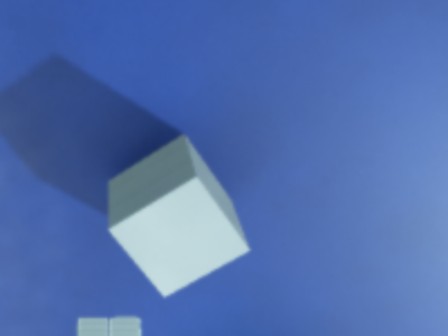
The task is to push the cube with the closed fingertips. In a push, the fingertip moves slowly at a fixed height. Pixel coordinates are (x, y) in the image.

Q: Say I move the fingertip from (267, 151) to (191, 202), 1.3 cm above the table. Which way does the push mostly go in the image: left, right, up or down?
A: left

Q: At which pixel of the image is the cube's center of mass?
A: (174, 213)

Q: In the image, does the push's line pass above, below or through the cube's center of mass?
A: Through it

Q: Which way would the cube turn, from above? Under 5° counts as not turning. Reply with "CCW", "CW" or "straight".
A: straight
